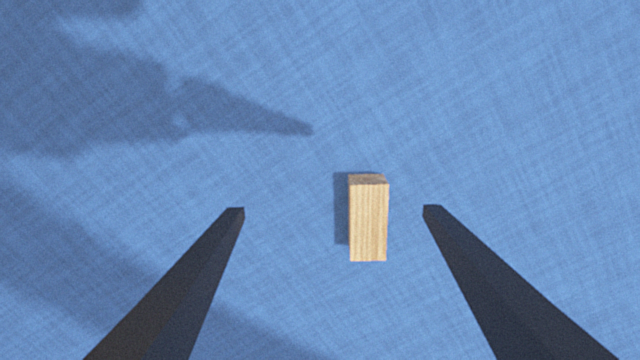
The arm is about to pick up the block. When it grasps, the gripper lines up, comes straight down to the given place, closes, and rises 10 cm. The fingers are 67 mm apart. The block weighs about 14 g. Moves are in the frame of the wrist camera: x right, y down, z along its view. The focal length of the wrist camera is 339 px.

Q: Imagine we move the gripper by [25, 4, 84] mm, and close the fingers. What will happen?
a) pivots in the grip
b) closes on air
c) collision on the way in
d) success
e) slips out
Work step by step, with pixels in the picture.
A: Open fingertips: [314, 206] and [422, 204]
Their height above the table: 15 mm
Way in: clear.
The fingers overlap it by 5 mm from their tips.
Width at the pads: 22 mm
Once gripped, the pads press on it head-on.
Weight: about 14 g
Center of mass: [367, 217], 11 mm horizontally from the middle of where it's gripped
The pads can hold that.
Answer: d

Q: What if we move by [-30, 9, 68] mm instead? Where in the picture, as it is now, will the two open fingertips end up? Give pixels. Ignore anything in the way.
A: [218, 217] and [333, 216]

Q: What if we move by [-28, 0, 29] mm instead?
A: [198, 207] and [343, 205]

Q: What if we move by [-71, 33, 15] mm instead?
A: [85, 287] and [243, 285]

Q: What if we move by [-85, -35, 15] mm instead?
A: [51, 127] and [209, 124]
